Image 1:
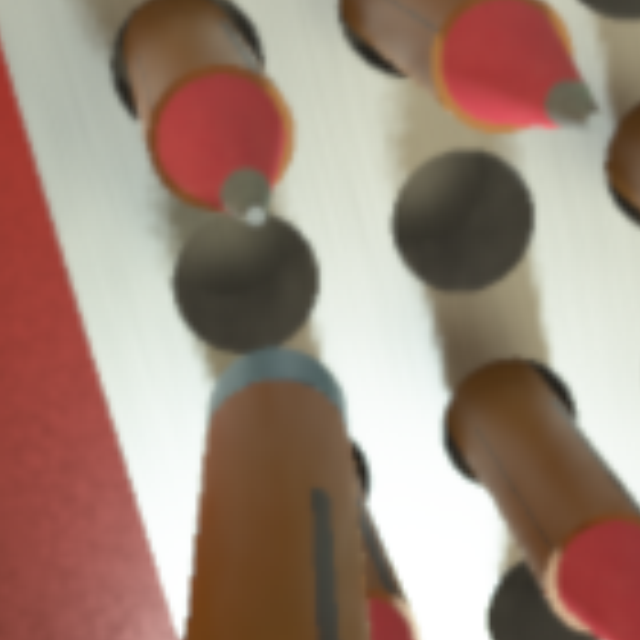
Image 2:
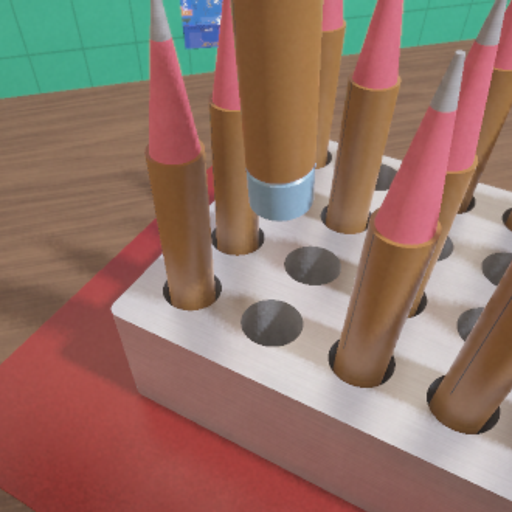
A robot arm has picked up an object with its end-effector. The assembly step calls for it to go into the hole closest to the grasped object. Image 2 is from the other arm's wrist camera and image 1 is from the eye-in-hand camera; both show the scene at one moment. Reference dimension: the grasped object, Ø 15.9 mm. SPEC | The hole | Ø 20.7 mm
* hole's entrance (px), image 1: [246, 282]
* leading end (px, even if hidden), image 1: [277, 412]
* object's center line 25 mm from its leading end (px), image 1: [277, 498]
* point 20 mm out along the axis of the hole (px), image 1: [262, 325]
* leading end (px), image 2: [281, 201]
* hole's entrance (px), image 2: [271, 322]
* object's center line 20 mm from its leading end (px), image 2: [279, 126]
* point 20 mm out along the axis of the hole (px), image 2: [274, 277]
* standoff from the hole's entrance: 48 mm
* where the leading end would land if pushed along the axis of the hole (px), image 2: [272, 327]
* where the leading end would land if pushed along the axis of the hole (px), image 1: [236, 294]

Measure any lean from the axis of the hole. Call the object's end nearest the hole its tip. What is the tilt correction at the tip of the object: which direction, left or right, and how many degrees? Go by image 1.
Left, 7°

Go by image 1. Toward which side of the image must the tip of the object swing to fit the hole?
Left

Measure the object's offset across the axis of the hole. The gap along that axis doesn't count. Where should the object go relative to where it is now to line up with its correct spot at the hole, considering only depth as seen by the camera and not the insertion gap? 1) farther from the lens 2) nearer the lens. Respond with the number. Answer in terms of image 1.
2
